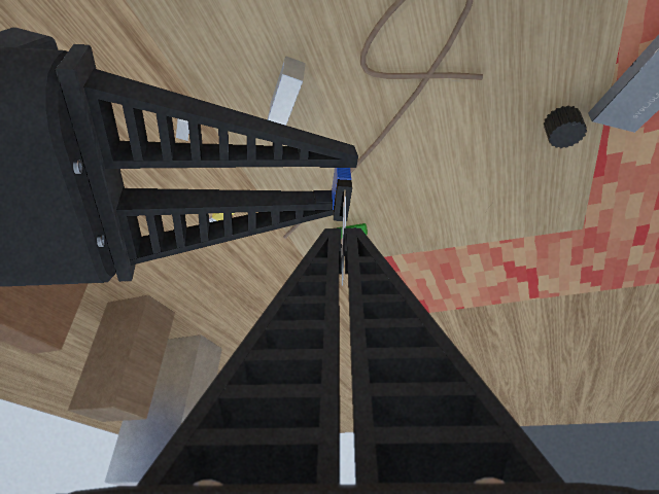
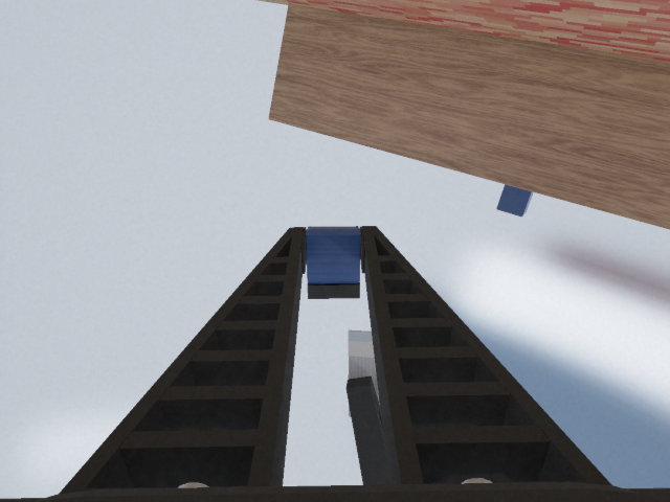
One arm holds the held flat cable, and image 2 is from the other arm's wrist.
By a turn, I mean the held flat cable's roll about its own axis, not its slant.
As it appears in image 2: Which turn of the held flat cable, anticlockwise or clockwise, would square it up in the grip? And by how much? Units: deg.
0 degrees
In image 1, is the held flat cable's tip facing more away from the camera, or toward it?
Away
